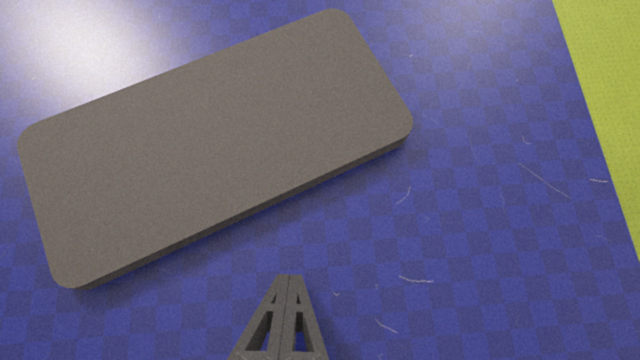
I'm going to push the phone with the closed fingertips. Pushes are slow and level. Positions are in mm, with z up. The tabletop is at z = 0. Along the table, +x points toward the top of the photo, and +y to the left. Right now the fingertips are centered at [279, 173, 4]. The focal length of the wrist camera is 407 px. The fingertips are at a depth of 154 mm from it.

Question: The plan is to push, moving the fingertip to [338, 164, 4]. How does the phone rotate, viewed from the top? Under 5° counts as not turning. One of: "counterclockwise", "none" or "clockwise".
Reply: counterclockwise

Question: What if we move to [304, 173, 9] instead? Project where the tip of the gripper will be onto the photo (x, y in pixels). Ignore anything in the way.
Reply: [290, 211]

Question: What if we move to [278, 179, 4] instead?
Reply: [275, 283]

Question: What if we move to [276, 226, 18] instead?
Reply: [133, 284]
